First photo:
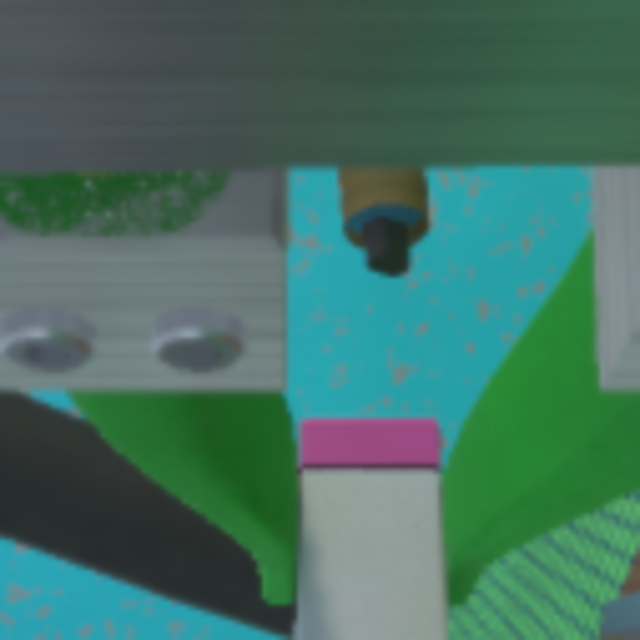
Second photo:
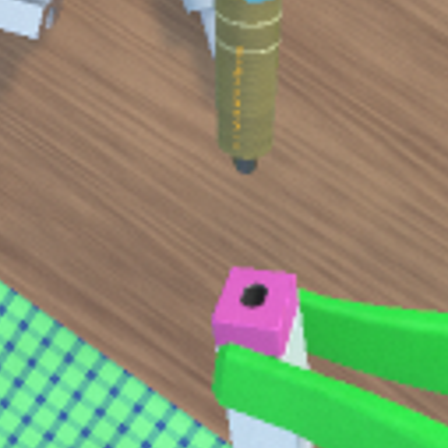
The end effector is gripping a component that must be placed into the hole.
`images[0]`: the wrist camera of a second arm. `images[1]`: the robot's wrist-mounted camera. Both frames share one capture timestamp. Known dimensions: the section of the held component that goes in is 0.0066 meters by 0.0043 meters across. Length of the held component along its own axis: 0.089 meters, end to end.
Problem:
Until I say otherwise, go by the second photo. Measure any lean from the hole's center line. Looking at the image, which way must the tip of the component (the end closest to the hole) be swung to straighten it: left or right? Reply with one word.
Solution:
right
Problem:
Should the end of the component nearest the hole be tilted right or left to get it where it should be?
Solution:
right
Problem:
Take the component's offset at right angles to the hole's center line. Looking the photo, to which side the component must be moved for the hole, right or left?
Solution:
Left
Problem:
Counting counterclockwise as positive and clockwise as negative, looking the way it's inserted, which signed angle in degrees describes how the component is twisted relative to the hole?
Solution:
32.5°
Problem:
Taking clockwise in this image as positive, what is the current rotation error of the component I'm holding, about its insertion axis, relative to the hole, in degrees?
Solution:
-32.5°
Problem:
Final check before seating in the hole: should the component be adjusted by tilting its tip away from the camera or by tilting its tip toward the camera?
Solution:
It should be adjusted by tilting its tip 6.5° toward the camera.
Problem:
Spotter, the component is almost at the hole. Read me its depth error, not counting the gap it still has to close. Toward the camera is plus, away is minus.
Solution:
-2.8 mm
